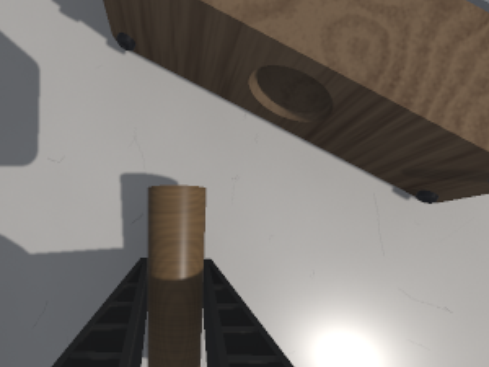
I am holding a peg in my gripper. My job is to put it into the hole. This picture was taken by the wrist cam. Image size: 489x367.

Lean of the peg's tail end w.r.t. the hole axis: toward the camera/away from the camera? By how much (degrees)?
6.0° away
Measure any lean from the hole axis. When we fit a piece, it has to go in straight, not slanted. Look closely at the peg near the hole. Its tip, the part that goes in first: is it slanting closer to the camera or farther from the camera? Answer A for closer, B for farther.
A
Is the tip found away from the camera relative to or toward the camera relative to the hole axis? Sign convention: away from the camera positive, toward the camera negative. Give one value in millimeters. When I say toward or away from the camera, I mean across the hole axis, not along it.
4.0
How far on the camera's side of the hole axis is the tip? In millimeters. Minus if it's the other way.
-4.0
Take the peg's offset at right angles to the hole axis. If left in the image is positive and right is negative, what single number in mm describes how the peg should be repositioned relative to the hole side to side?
-17.7 mm
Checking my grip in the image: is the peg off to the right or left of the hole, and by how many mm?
Left, 17.7 mm
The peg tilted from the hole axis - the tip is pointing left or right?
Left
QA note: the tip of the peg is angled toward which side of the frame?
Left
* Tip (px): [177, 188]
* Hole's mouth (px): [289, 96]
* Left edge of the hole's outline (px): [255, 79]
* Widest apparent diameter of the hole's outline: 76 px
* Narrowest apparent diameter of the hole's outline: 42 px
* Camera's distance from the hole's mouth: 11.7 cm
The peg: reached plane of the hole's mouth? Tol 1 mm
No
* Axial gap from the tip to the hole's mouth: 35.7 mm
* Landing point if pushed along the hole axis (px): [230, 75]
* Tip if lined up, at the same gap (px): [231, 212]
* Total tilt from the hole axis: 25.6°
